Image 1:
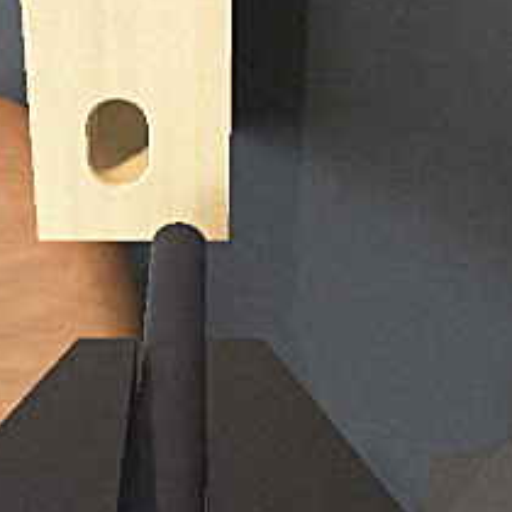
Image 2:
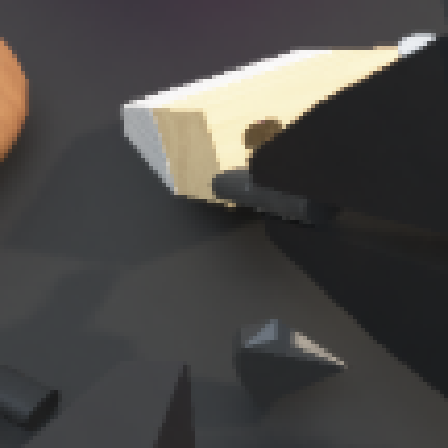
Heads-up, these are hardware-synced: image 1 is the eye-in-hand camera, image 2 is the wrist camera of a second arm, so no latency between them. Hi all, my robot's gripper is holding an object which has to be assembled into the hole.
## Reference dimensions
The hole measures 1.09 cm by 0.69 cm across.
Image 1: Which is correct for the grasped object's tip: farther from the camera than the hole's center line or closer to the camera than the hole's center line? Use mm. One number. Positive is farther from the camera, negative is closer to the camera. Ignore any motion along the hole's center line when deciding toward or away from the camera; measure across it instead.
+12.1

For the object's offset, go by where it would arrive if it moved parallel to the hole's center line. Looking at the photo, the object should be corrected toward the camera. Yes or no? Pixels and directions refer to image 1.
Yes

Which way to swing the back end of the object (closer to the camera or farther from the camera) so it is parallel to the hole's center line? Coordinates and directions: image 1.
Closer

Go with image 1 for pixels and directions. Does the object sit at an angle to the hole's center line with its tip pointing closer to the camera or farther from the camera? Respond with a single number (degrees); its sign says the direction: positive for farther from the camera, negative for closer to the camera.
-3

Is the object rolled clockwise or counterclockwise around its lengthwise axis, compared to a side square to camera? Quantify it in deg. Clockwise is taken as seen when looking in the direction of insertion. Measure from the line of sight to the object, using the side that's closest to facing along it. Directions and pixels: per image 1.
3° counterclockwise

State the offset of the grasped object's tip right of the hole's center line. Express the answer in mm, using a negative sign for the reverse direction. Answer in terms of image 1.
+8.2

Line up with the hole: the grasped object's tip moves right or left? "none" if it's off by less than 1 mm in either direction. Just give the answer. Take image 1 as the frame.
Left
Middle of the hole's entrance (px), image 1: [119, 143]
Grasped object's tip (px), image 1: [179, 259]
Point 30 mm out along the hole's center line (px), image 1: [97, 274]
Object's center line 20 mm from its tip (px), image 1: [174, 366]
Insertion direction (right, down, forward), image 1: [0.00, -0.44, 0.90]
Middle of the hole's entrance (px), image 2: [263, 136]
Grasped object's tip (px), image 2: [231, 183]
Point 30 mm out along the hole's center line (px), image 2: [324, 142]
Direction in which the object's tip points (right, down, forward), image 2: [-0.48, -0.10, 0.87]
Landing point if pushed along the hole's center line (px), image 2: [223, 181]
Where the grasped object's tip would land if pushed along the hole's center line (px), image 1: [179, 241]

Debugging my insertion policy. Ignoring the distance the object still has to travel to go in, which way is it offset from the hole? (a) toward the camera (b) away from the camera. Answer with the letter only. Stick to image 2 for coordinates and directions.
a

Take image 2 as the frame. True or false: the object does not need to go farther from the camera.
False
